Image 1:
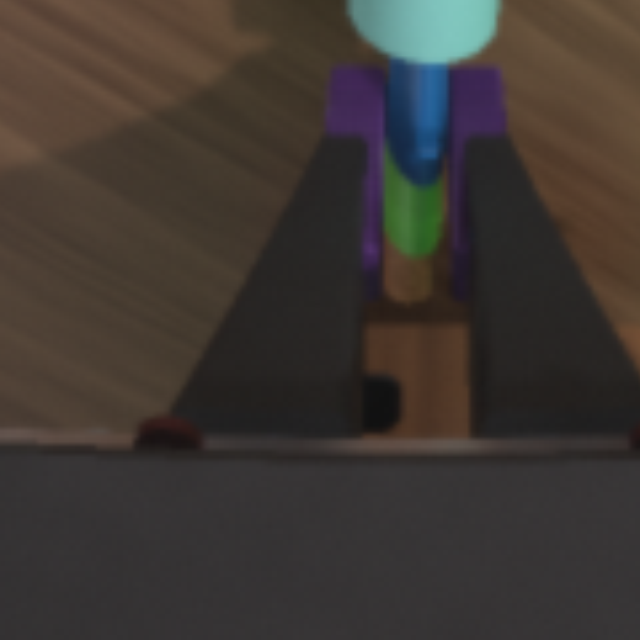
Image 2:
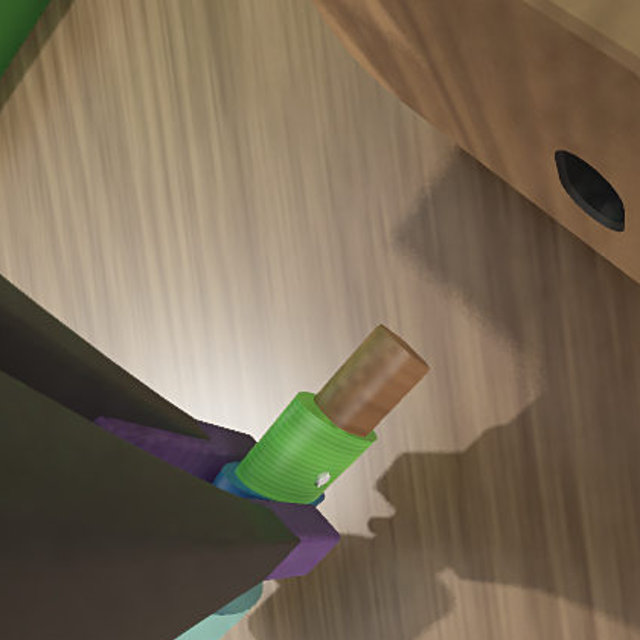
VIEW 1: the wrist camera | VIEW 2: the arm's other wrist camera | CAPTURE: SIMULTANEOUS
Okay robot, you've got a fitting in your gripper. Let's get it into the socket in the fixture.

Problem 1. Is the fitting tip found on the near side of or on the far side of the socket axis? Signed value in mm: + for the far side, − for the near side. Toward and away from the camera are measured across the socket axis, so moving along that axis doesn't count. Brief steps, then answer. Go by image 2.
Image 2: tip at (406,346), socket at (590,193)
Image 1: tip at (406,279), socket at (373,402)
Let g be the gap along the axis, d the offset away from image 2's camera, and s the offset to the right in image 2
s ≈ -3.8 mm
In image 2 it looks 20.2 mm out along the axis: 0.97 g + 0.23 d + 0.01 s = 20.2
In image 1 it looks 15.1 mm out along the axis: 0.72 g + 0.64 d + 0.28 s = 15.1
Solving: g = 20.3 mm, d = 2.4 mm
=> 2.4
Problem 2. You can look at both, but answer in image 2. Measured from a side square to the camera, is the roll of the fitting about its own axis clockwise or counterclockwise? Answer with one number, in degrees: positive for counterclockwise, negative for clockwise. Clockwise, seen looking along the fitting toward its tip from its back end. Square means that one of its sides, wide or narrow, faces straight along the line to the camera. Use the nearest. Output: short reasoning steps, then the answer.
Across its tip, its midline runs from (391,330) to (421,363)
Square to the camera, that would run from (388,329) to (423,364)
So it's rolled about 27° counterclockwise
=> 27
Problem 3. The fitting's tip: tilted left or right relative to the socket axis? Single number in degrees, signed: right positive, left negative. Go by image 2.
3
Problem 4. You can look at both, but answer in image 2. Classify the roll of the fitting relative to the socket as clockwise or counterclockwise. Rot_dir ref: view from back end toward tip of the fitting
Counterclockwise
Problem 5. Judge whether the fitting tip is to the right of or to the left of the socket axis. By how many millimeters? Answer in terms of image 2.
3.8 mm left
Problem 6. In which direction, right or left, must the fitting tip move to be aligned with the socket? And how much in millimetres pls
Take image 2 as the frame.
3.8 mm right
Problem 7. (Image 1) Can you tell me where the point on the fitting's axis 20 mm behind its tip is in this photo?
(414,143)
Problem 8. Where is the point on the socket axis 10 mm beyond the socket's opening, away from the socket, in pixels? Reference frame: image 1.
(371,346)
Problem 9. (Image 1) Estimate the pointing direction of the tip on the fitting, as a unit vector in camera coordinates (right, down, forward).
[-0.05, 0.85, 0.53]
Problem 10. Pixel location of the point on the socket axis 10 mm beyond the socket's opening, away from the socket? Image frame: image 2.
(506,287)
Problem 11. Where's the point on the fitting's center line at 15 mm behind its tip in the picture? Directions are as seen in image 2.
(313,446)
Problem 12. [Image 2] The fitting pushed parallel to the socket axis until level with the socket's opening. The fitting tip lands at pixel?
(554,171)
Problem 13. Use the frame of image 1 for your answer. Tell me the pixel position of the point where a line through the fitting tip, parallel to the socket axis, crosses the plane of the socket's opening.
(407,396)
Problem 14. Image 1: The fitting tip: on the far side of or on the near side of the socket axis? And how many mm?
1.0 mm to the far side
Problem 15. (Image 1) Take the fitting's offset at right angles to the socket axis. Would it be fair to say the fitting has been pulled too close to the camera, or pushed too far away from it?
pushed
